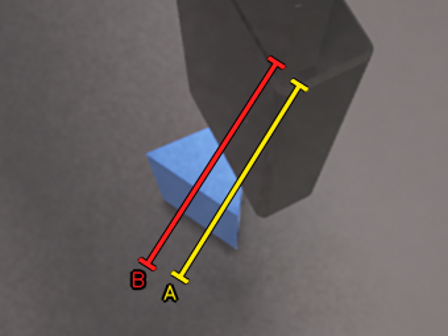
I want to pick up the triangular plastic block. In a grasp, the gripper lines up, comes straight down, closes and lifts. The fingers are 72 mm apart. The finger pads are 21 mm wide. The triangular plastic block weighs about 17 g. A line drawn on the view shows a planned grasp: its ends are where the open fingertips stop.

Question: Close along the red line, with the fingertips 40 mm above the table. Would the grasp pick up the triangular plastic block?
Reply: Yes
